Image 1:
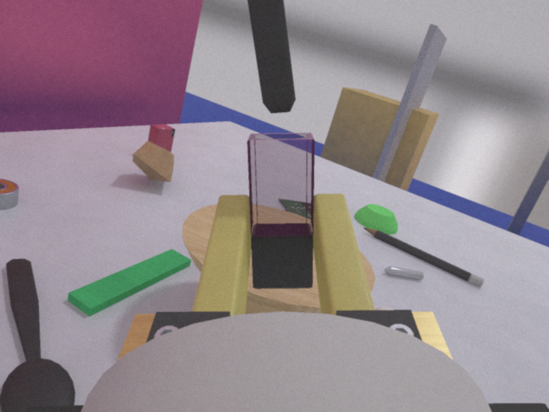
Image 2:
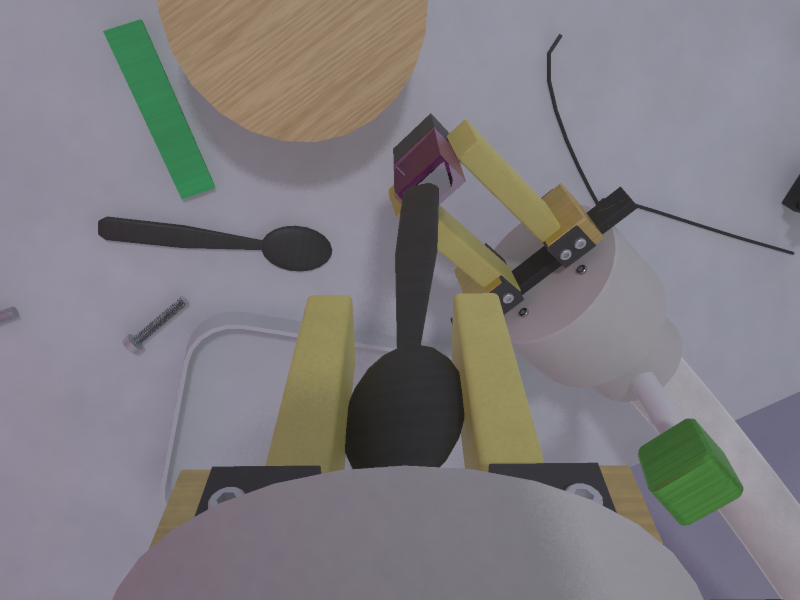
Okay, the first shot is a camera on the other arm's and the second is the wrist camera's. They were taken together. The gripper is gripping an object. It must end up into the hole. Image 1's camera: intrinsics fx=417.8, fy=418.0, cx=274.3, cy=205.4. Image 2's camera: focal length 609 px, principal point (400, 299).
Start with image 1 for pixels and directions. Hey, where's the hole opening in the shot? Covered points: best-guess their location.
(280, 136)

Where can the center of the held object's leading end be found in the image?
(280, 112)

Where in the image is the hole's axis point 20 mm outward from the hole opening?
(280, 78)

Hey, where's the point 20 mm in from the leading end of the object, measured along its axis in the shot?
(272, 54)

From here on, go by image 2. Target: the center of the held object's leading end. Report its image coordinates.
(421, 187)

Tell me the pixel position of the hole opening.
(430, 189)

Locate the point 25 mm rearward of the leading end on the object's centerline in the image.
(418, 222)

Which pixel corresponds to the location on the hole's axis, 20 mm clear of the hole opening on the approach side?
(433, 211)

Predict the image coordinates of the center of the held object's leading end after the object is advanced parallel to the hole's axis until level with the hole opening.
(420, 179)

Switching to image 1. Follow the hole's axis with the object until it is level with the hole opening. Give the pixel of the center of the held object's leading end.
(280, 133)

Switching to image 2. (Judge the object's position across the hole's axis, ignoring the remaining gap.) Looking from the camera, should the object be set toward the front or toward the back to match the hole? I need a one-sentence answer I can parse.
It should be set toward the back.

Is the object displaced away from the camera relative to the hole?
No

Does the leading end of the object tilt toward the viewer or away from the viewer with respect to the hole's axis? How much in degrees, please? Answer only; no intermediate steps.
4.6° toward

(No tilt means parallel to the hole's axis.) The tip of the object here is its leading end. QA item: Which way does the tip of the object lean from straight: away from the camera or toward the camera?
The tip leans 4.6° toward the camera.

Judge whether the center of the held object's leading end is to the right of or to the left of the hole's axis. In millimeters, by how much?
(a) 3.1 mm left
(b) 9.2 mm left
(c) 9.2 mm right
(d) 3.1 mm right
a

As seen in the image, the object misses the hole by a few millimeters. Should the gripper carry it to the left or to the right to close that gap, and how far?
To the right, 3.1 mm

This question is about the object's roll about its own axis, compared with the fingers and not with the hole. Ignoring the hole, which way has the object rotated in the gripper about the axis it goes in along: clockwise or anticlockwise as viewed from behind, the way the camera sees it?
anticlockwise

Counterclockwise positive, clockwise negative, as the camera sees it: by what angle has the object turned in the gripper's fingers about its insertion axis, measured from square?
14.8°

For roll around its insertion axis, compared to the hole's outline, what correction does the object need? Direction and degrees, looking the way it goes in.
Counterclockwise 28.4°

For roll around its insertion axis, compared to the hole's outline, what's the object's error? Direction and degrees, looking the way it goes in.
Clockwise 28.4°

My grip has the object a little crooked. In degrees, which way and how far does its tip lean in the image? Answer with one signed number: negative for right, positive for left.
-5.5°

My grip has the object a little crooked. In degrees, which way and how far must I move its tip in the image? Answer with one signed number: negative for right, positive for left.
5.5°
